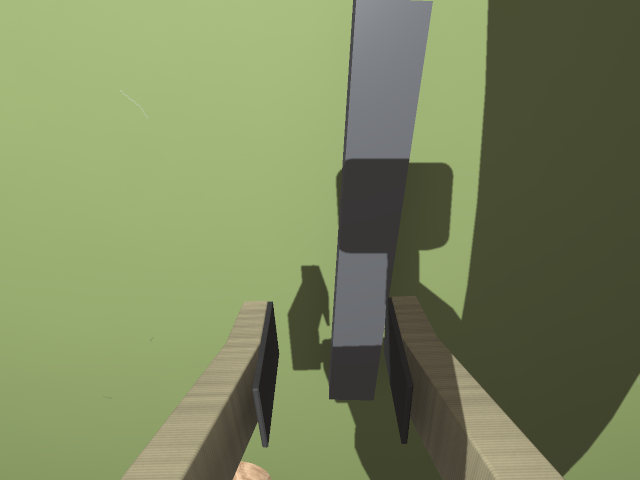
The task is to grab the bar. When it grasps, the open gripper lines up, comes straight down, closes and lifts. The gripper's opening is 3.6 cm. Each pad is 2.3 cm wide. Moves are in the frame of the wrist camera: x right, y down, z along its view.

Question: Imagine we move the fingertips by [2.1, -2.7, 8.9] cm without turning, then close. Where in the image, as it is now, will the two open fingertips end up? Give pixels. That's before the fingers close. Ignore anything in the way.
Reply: [331, 243] and [396, 241]

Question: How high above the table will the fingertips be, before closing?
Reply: 0.4 cm

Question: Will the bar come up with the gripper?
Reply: Yes.

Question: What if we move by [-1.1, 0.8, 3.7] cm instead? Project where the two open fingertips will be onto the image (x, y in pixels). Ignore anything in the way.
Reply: [259, 328] and [344, 325]

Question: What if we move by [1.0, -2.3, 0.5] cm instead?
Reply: [306, 258] and [411, 254]

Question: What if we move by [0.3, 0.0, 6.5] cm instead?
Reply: [297, 299] and [369, 296]
